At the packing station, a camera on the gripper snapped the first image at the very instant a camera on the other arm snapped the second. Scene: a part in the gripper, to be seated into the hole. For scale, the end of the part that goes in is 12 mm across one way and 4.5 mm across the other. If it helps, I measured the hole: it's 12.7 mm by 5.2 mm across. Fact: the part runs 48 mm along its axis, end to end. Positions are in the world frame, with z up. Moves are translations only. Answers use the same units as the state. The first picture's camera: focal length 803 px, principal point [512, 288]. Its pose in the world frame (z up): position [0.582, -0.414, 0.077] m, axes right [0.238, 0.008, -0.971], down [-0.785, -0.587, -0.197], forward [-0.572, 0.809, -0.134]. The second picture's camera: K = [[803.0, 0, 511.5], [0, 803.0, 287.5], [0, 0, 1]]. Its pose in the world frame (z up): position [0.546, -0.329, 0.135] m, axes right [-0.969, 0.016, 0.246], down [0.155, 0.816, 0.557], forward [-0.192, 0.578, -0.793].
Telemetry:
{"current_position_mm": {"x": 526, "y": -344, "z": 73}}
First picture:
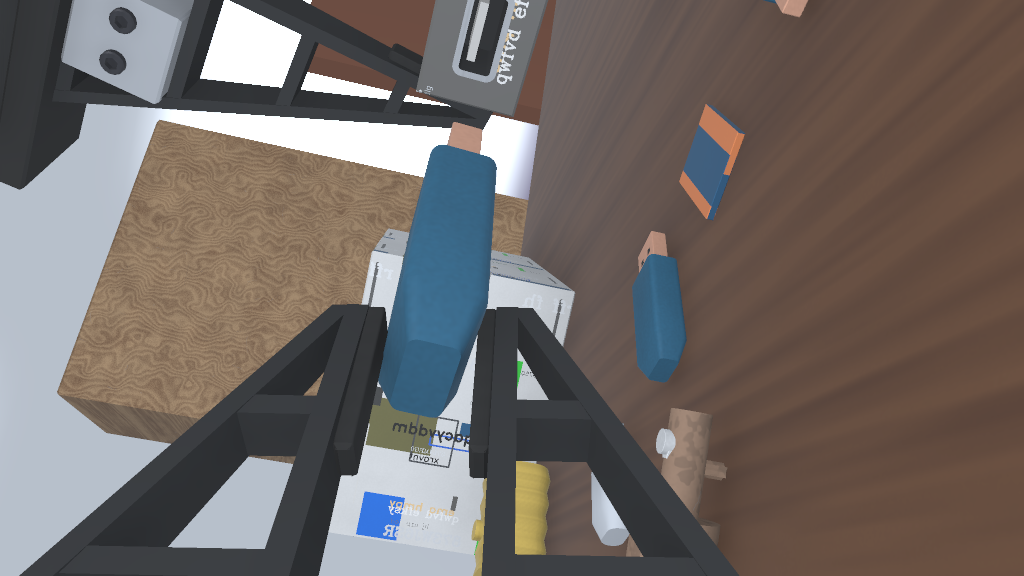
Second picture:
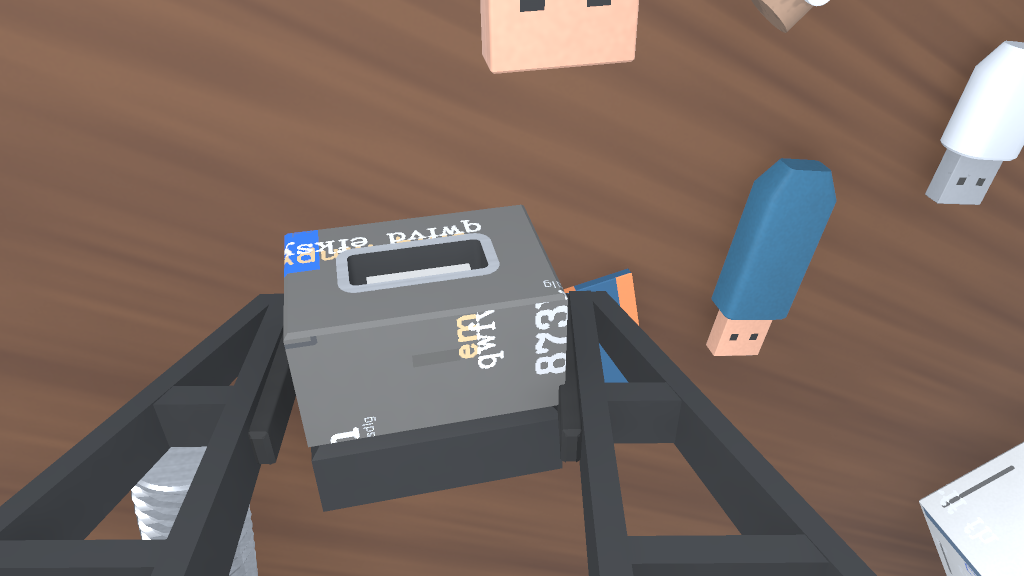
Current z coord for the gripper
73
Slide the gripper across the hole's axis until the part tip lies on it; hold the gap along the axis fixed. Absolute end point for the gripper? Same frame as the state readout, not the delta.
{"x": 539, "y": -344, "z": 73}
